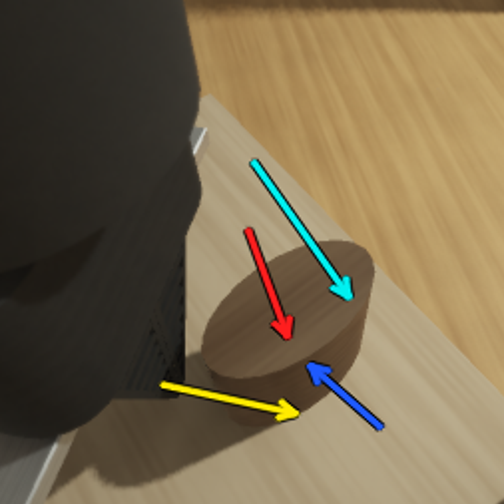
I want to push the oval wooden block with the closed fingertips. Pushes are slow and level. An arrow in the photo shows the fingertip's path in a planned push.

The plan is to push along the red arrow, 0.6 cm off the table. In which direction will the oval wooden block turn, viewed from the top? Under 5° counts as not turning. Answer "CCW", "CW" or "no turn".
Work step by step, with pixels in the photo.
The push goes from (248, 230) to (287, 335).
In the photo, it goes mostly down.
The center of mass is at (293, 337). Projected to the push's height, it's at (294, 357).
The push's line passes through the center of mass.
Pushing down, through the center of mass, slides it with almost no turn.
Answer: no turn
